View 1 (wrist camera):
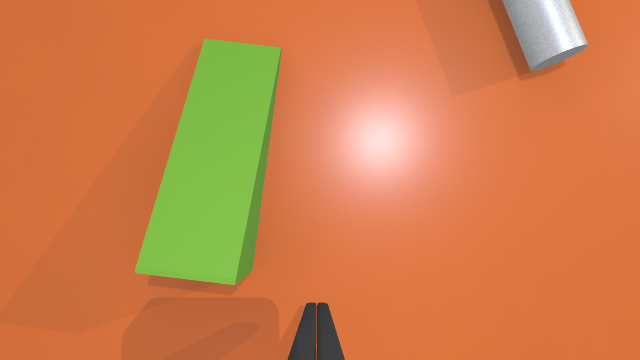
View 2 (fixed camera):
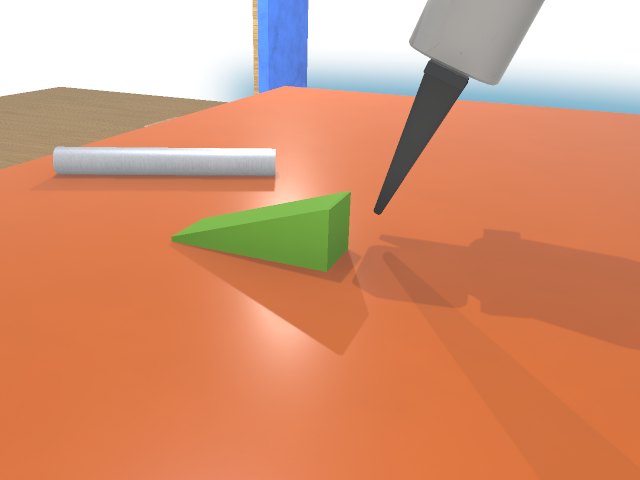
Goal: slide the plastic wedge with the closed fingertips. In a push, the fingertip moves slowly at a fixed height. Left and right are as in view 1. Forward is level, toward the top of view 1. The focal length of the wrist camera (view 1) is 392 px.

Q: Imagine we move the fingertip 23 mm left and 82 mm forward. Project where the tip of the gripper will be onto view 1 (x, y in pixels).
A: [261, 101]

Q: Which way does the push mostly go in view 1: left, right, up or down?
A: up

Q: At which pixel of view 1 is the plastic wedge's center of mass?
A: [217, 181]

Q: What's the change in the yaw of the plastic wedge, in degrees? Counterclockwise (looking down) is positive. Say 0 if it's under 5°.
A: 6
